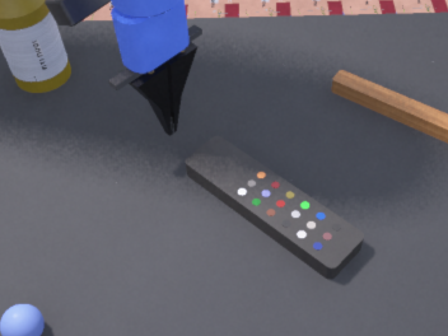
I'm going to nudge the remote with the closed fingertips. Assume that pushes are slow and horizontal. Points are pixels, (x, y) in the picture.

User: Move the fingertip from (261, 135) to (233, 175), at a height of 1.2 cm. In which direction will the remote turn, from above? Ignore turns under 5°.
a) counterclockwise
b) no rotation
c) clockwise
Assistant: a
